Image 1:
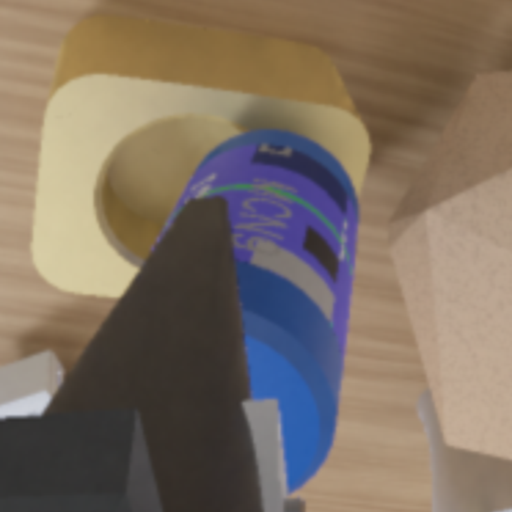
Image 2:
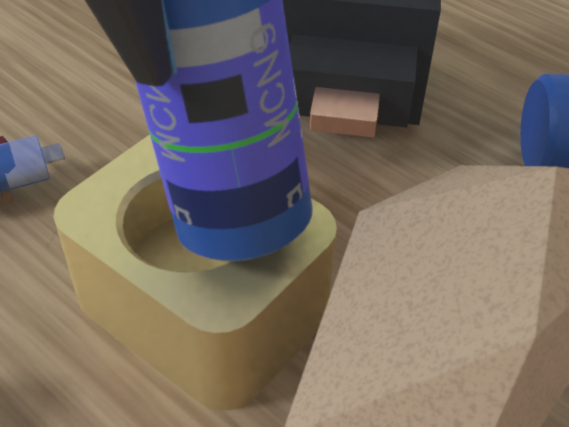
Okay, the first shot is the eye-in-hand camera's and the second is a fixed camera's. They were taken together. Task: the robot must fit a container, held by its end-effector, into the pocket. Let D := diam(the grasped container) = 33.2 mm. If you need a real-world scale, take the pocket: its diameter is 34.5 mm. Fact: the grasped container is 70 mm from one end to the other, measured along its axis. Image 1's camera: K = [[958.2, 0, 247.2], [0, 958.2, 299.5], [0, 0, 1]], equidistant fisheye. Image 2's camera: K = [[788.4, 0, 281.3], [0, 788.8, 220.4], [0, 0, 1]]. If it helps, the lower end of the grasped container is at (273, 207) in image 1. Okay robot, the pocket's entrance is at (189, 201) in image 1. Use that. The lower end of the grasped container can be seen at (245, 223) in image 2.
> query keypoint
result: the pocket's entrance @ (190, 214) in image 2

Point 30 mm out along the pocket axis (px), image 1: (198, 288)
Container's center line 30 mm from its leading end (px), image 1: (251, 279)
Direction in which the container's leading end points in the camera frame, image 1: [0.14, -0.48, 0.87]
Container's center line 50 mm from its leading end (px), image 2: (204, 27)
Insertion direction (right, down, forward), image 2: [-0.02, 0.68, 0.74]
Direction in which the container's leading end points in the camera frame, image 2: [0.14, 0.81, 0.57]
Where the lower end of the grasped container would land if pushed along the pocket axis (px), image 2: (246, 236)
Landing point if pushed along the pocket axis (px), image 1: (270, 196)
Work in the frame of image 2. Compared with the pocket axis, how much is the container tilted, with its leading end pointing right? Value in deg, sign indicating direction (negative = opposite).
8
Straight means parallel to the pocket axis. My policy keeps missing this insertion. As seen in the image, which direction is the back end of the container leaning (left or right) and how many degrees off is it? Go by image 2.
Left, 8 degrees
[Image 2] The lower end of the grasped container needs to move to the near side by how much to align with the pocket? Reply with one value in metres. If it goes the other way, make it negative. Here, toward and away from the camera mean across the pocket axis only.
-0.0086
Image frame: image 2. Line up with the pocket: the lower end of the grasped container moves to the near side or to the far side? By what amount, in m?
Far side, 0.0086 m
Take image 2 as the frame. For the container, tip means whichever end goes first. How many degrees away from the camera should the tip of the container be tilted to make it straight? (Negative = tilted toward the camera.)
13°
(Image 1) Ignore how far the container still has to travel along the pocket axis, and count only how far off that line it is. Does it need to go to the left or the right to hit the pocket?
left
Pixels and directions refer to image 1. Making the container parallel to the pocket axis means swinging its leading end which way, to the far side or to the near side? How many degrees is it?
Near side, 9°
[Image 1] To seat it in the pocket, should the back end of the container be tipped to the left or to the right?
right
